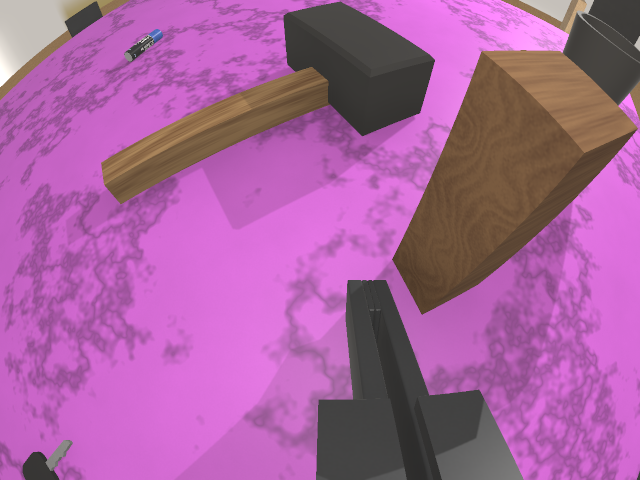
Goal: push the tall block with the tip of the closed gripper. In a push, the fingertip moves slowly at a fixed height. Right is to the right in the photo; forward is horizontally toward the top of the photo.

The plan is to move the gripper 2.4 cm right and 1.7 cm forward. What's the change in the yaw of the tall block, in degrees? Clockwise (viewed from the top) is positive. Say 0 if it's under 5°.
18

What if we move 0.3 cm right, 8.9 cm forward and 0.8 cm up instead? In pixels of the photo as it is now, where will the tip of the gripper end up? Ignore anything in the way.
[361, 140]

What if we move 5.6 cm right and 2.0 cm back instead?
[484, 336]
